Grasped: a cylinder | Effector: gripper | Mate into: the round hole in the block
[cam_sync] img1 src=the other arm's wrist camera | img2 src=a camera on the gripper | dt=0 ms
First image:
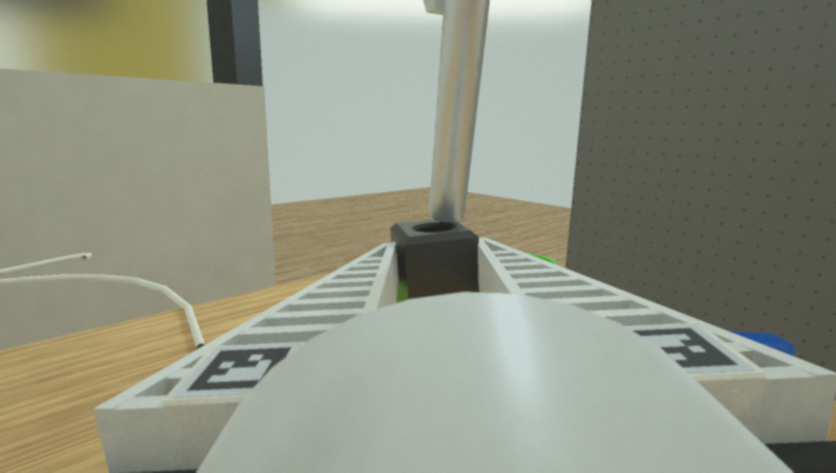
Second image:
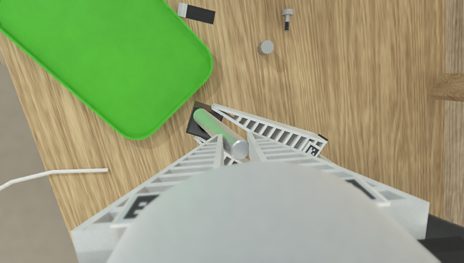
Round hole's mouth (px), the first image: x=433, y=227
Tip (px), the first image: x=446, y=215
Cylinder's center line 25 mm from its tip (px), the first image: x=452, y=157
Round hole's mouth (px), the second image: x=206, y=125
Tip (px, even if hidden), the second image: x=200, y=115
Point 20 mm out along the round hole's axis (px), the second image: x=206, y=130
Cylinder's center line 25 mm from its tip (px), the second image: x=208, y=122
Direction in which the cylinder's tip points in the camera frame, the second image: [-0.41, -0.31, 0.86]
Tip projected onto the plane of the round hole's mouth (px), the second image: x=200, y=115
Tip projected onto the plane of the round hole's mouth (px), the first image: x=446, y=220
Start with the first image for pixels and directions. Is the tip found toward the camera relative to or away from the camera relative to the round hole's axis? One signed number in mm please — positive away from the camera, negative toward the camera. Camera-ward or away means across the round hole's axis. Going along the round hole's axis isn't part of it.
10.6
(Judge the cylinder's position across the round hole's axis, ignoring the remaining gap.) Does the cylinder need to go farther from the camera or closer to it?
Closer to the camera, by 10.6 mm.
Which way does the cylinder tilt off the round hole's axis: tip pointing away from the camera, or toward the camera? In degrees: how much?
Away, 17°
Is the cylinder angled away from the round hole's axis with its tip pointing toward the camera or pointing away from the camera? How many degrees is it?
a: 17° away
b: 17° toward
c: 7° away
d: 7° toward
a
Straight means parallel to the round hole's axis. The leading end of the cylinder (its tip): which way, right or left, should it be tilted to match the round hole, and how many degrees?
Right, 7°
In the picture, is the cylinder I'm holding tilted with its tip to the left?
Yes
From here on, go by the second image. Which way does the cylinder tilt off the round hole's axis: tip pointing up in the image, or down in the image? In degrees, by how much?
Up, 4°
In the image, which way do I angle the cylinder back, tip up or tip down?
Tip down
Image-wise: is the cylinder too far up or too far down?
Too far up
